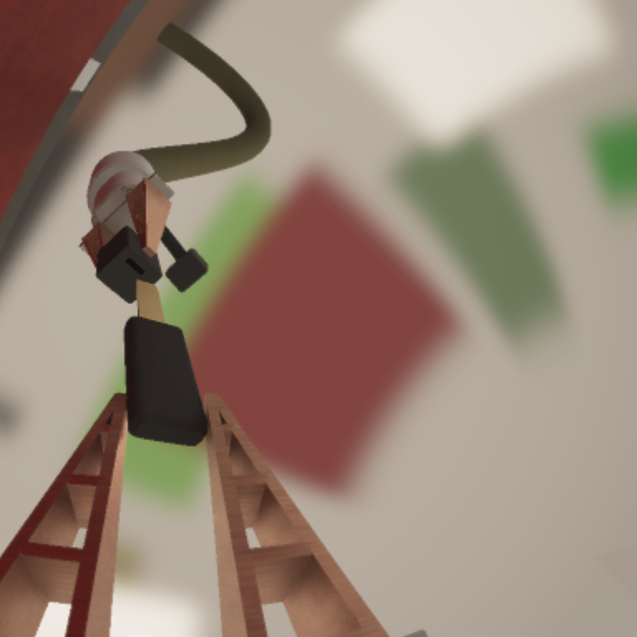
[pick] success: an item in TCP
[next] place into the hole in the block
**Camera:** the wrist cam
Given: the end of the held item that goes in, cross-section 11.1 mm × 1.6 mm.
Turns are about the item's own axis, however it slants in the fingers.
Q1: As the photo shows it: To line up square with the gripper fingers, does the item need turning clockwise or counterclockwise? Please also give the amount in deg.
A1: 21.3 deg counterclockwise

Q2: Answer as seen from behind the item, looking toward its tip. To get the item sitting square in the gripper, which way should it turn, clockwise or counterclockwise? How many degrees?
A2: 21.3 deg counterclockwise

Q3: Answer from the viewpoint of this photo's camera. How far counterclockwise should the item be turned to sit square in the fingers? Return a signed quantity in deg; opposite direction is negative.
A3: 21.3

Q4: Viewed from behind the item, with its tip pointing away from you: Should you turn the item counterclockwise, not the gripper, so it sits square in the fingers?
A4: Yes
